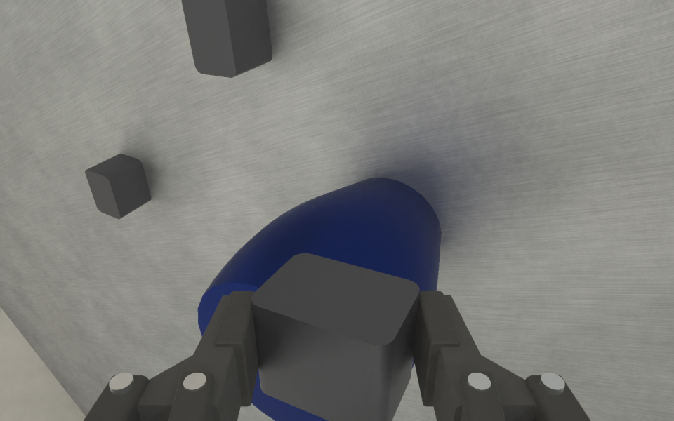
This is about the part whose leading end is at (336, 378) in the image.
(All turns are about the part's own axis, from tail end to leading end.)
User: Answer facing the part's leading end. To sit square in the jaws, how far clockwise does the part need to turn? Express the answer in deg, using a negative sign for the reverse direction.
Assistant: 26

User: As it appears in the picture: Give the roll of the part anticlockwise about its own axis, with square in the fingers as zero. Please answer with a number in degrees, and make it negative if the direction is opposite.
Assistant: -26

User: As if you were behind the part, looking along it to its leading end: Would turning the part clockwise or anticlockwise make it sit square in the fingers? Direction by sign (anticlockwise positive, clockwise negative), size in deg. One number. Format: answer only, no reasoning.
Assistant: 26

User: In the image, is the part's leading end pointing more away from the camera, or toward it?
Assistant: away

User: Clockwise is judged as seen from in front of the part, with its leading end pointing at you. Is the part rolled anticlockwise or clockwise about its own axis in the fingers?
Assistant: anticlockwise
